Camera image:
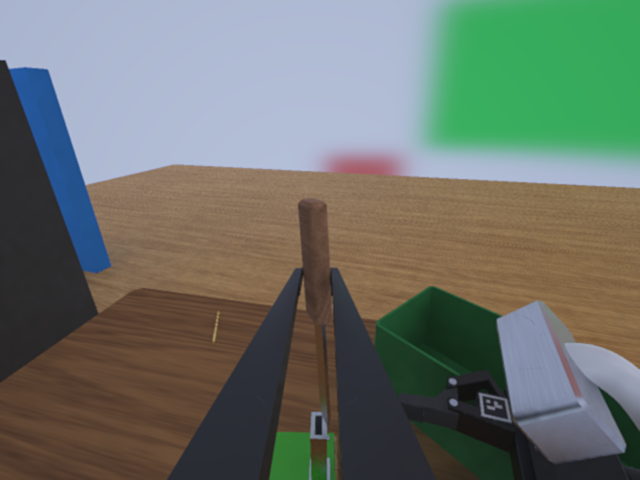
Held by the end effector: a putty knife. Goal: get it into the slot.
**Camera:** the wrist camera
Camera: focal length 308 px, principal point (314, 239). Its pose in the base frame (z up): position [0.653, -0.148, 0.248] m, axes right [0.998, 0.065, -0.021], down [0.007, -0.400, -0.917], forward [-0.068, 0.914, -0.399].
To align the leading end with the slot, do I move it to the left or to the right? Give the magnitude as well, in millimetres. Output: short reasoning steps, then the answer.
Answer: Leading end at (325, 421), slot at (318, 424)
Gap along the axis ≈ 7.5 mm
Pushed straight in, it lands at (325, 430)
Its miss has a component of 7.1 px to the right
Scale that way ≈ 1.53 px/mm
Offset = 7.1 / 1.53 = 4.6 mm
Answer: 4.6 mm left
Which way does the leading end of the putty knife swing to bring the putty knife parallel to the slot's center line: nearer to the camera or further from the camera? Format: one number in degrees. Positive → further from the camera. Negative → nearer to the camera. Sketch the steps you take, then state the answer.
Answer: Leading end at (325, 421)
50 mm back along its center line: (321, 355)
If it were straight, that would be at (325, 356)
The difference has a component of 1.1 px further from the camera
At about 1.11 px/mm, that's 1.1 / 1.11 = 1.0 mm
Its tail end leans asin(1.0 / 50) = 1° that way, so its leading end points nearer to the camera
Answer: 1
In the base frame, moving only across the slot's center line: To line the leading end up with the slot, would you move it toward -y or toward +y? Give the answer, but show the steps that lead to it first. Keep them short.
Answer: Move to the right ≈ -4.7 mm, along [1.00, 0.05, 0.00]
Move further from the camera ≈ 4.2 mm, along [-0.05, 0.99, -0.10]
y: -4.7 × 0.05 + 4.2 × 0.99 = 3.9 mm
Answer: +y
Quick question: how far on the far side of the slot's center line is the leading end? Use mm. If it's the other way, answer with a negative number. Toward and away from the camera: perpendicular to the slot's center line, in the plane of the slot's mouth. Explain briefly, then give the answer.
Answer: Leading end at (325, 421), slot at (318, 424)
Gap along the axis ≈ 7.5 mm
Pushed straight in, it lands at (325, 430)
Its miss has a component of 5.6 px nearer to the camera
Scale that way ≈ 1.35 px/mm
Offset = 5.6 / 1.35 = 4.1 mm
Answer: -4.1
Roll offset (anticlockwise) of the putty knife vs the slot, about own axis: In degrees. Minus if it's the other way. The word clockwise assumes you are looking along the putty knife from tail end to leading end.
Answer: 24
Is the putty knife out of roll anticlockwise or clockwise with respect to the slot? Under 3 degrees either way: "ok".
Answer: anticlockwise
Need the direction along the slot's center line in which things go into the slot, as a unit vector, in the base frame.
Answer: [0.00, -0.10, -0.99]
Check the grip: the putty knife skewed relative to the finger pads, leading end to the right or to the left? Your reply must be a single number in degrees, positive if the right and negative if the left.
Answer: 3
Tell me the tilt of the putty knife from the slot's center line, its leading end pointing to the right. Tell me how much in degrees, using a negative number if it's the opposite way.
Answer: 3
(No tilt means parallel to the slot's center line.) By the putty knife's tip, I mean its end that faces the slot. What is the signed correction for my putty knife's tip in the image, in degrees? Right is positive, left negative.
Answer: -3°
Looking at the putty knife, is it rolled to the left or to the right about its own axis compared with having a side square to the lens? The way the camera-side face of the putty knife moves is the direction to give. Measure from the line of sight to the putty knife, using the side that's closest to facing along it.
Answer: right
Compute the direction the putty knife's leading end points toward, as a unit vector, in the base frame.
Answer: [0.05, -0.12, -0.99]
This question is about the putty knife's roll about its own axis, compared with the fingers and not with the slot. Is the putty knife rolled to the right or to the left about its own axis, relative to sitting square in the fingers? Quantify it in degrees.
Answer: 24 degrees right
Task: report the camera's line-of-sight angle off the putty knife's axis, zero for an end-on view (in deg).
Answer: 43
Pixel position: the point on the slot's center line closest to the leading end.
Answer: (318, 415)
